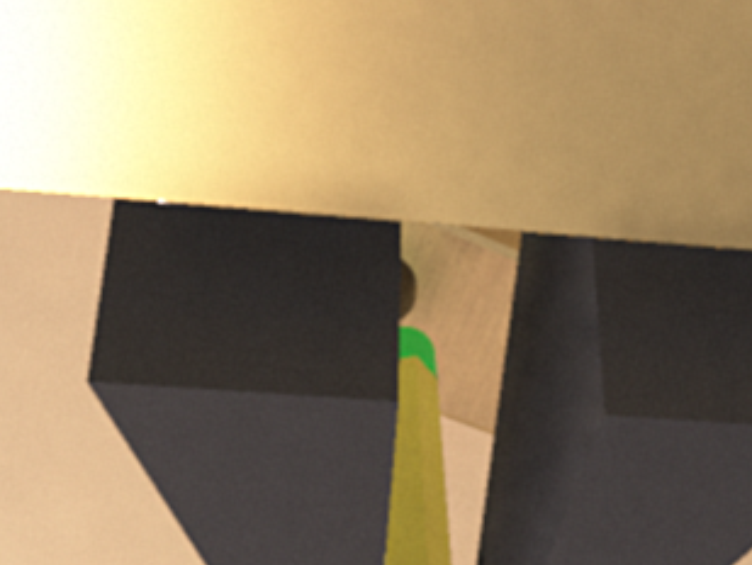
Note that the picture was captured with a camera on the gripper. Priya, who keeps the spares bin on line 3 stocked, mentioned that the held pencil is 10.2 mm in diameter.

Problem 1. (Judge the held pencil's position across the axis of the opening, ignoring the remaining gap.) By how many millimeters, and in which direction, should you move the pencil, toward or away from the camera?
4.7 mm toward the camera
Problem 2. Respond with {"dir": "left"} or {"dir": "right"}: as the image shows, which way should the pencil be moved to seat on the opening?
{"dir": "left"}
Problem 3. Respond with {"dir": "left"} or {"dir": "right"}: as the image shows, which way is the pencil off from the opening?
{"dir": "right"}
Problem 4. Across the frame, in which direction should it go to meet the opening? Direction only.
left
